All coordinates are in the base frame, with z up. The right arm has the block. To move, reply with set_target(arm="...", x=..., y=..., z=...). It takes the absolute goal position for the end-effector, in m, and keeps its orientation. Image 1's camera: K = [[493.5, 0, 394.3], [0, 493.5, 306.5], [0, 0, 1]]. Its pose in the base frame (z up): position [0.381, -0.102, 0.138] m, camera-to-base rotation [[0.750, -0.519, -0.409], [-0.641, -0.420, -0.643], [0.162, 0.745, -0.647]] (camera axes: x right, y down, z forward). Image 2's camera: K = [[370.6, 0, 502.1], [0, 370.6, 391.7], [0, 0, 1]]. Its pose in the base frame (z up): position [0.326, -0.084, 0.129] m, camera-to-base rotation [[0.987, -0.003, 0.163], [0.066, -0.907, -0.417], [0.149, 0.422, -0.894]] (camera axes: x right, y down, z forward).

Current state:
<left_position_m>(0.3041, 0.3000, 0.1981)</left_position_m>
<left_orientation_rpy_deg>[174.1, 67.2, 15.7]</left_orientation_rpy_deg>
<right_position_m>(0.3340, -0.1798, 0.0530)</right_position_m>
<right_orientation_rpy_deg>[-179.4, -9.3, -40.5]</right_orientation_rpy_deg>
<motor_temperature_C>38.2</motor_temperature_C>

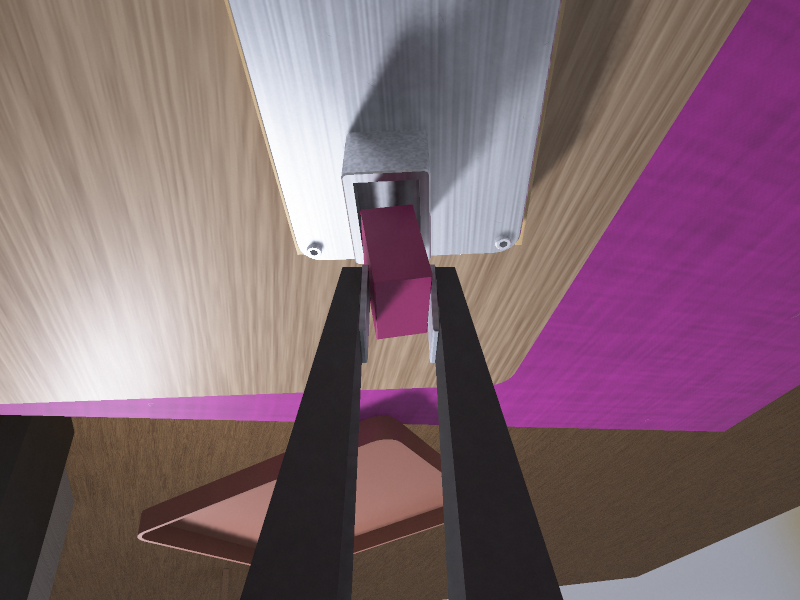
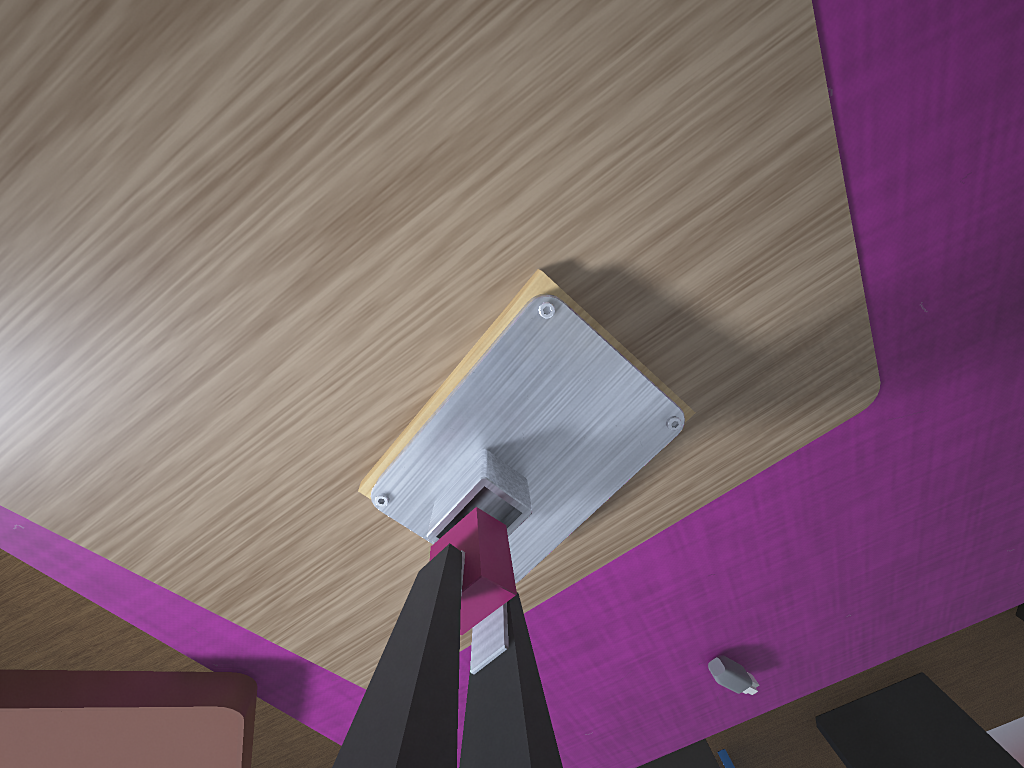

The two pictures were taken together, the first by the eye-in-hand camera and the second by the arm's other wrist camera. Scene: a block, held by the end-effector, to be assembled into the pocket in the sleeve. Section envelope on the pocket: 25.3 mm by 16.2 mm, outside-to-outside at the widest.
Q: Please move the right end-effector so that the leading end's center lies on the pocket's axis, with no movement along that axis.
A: set_target(arm="right", x=0.3374, y=-0.1770, z=0.0532)
